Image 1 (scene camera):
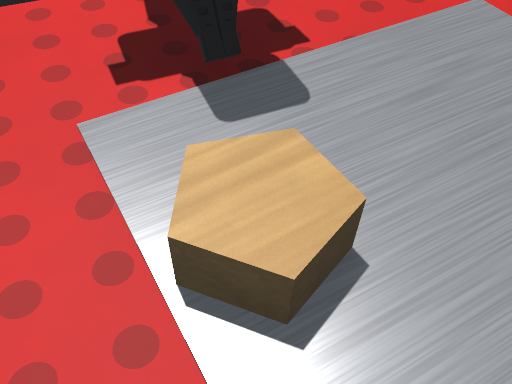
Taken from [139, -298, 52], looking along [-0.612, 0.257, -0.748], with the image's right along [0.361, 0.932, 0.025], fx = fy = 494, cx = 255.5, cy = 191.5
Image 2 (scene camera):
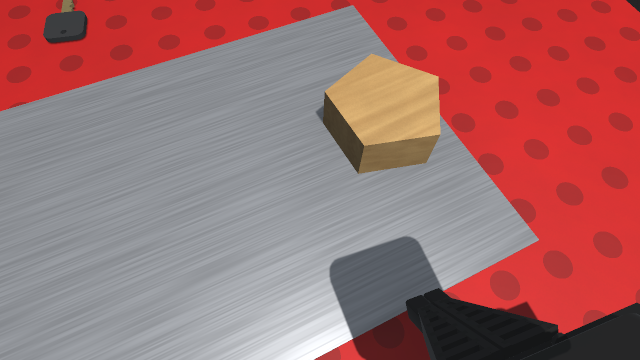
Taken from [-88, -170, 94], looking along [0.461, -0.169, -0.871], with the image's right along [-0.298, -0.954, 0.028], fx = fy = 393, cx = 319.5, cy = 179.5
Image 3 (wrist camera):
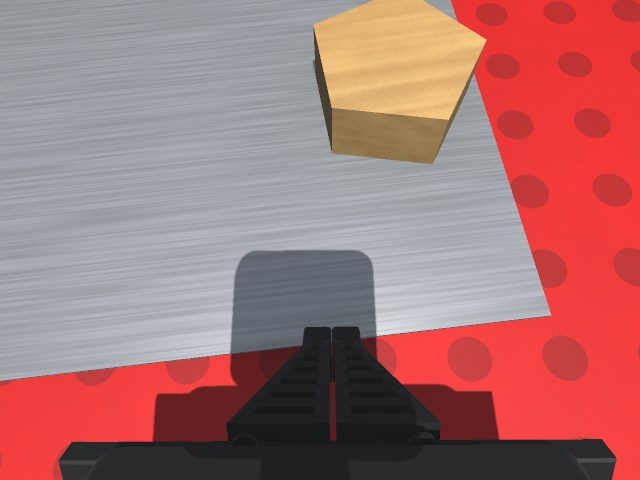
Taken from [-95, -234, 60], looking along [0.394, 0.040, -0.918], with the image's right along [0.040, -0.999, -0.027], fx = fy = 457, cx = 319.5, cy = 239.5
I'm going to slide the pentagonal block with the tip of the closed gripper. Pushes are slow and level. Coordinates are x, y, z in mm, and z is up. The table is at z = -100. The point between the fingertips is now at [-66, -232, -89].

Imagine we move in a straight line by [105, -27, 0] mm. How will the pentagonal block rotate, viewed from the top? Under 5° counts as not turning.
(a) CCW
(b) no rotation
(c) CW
a

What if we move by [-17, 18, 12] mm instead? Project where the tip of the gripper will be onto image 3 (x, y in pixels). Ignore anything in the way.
[266, 387]

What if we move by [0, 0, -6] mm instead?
[331, 343]
